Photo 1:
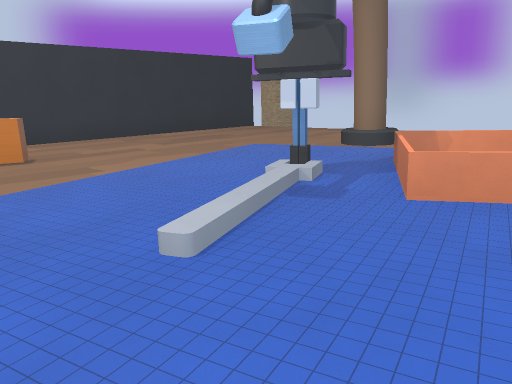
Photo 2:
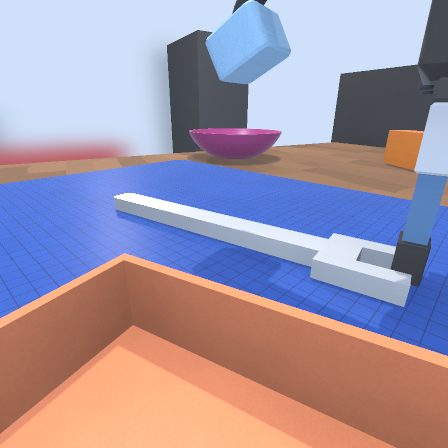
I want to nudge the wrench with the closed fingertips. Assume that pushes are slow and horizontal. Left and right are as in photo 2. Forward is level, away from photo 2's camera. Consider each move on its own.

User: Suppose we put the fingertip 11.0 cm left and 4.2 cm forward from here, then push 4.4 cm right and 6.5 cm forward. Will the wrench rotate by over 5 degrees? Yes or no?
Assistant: Yes

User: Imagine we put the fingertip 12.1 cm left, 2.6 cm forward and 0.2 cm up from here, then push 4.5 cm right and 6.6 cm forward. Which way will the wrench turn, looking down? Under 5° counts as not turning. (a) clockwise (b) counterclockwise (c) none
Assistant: a

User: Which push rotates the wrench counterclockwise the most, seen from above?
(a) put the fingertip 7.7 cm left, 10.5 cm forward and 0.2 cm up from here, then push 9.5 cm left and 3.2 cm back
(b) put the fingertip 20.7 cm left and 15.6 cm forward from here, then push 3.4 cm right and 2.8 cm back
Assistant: (a)

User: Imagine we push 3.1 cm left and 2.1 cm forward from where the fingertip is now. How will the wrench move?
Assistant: It slides along with almost no turn.
